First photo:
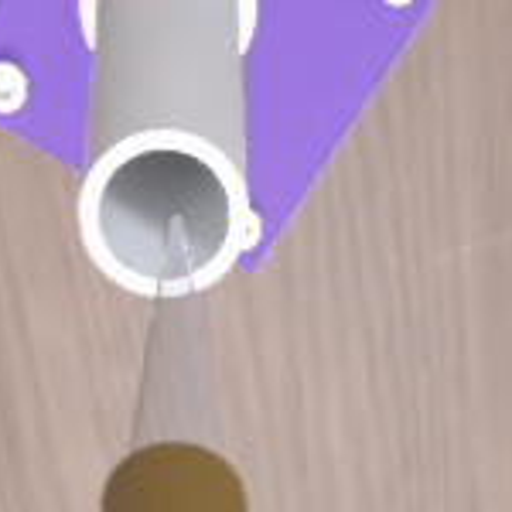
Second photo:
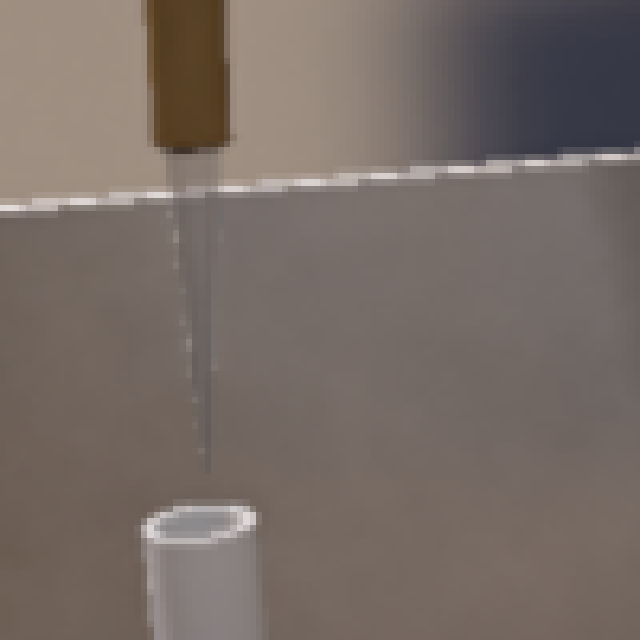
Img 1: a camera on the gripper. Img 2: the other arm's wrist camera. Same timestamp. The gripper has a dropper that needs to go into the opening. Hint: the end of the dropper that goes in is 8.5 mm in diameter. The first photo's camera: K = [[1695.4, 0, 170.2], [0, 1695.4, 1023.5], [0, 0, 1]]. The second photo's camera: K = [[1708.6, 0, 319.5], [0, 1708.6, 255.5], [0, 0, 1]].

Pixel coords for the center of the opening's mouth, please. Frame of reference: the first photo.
[164, 216]
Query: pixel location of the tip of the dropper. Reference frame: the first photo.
[175, 223]
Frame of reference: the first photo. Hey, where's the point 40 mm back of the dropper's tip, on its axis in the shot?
[174, 438]
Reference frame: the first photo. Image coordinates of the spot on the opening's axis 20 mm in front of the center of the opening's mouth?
[162, 321]
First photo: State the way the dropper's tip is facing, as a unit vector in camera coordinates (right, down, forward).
[0.00, -0.76, 0.65]
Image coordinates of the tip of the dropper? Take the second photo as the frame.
[207, 473]
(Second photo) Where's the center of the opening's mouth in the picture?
[199, 523]
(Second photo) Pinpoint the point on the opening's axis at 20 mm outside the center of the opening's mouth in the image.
[187, 396]
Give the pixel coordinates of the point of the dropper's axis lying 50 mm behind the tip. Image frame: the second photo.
[192, 143]
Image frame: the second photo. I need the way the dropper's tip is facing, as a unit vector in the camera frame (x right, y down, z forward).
[0.03, 0.98, 0.20]
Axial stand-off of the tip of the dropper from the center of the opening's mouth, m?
0.0088 m
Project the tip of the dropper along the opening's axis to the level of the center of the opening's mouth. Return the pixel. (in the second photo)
[213, 528]
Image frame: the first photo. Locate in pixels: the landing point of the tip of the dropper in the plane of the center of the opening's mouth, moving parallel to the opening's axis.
[176, 179]
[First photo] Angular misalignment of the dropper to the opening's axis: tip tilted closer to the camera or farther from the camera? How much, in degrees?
farther, 3 degrees
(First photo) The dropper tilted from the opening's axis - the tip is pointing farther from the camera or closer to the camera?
farther
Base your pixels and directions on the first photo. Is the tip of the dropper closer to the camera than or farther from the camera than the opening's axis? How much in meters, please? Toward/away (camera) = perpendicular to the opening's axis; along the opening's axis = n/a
closer, 0.0038 m
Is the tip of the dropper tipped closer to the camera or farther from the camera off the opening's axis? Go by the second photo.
farther
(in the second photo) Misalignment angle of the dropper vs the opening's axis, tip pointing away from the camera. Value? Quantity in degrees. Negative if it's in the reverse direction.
2
